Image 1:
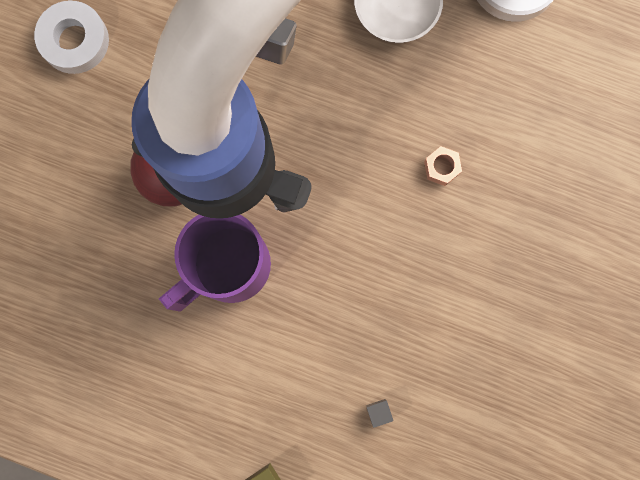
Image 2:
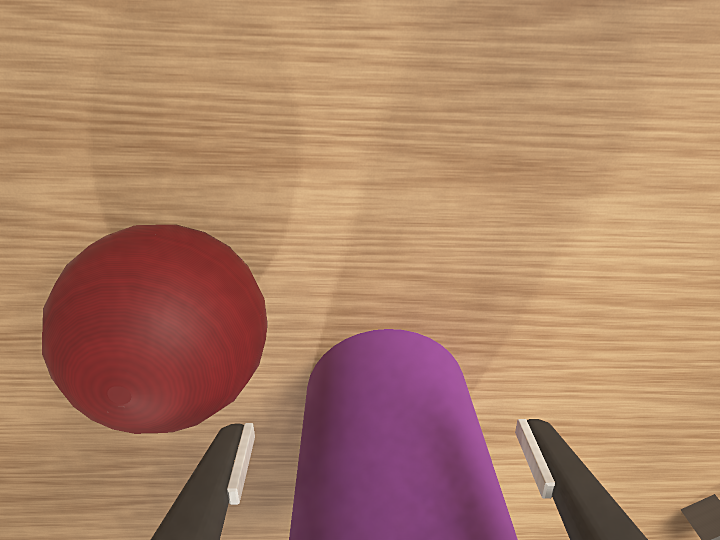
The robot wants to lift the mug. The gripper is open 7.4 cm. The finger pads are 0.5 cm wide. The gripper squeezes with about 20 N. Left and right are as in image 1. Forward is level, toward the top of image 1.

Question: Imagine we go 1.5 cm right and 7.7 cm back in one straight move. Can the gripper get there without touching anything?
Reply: No.
